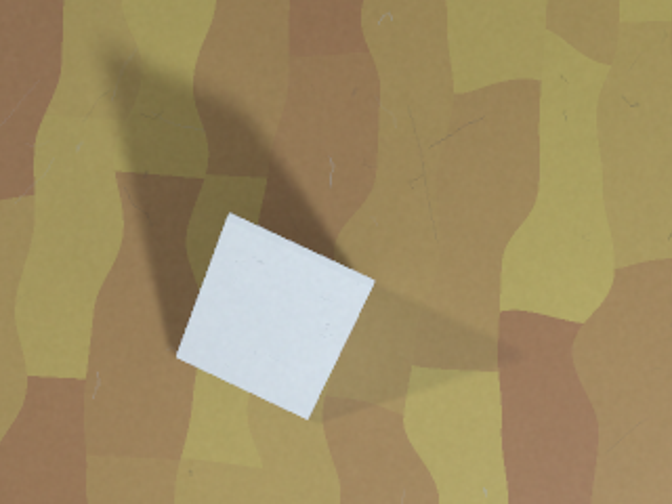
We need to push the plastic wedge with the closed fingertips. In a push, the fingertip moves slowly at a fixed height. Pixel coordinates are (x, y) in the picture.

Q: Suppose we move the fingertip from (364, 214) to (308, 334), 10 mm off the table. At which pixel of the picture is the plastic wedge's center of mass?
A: (280, 301)

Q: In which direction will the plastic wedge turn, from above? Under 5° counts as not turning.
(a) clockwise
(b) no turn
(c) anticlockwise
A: a
